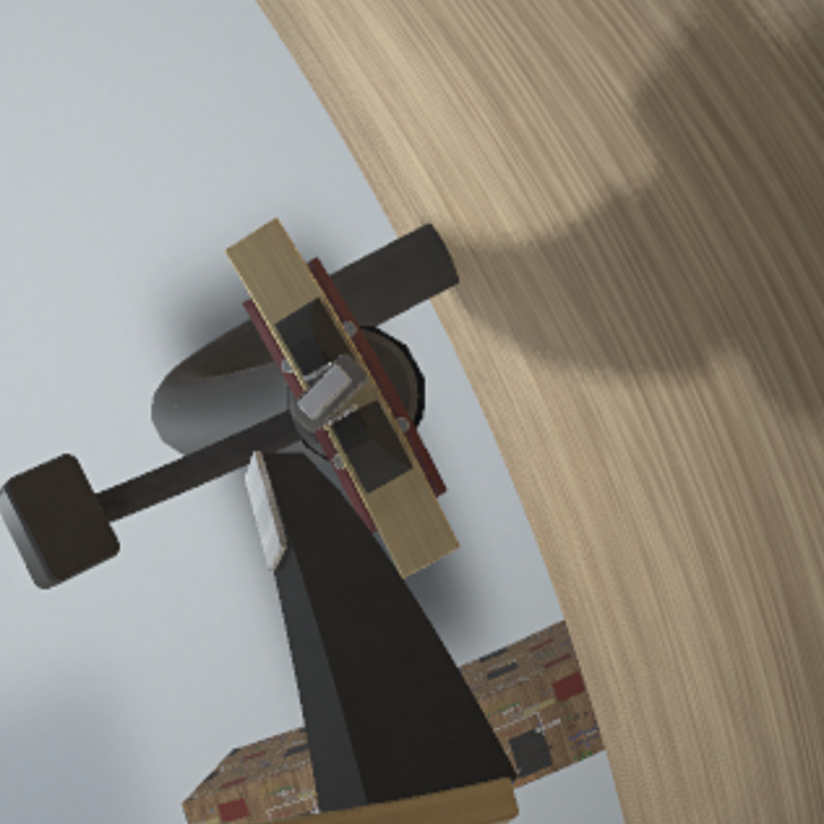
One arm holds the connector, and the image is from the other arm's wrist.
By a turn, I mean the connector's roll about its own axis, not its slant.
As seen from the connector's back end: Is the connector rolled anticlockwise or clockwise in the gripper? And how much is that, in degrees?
15 degrees clockwise
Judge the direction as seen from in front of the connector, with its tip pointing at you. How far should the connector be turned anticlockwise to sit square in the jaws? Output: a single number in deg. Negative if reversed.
-15
